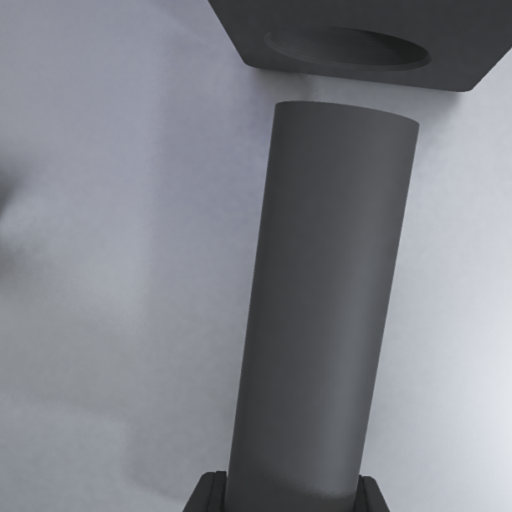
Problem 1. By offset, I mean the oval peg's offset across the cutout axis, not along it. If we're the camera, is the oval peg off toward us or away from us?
toward us

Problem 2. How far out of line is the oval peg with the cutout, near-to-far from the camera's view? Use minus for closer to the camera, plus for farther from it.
-3 mm

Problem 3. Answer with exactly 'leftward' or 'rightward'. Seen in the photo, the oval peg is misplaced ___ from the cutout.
rightward

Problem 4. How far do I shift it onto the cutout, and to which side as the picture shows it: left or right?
2 mm to the left
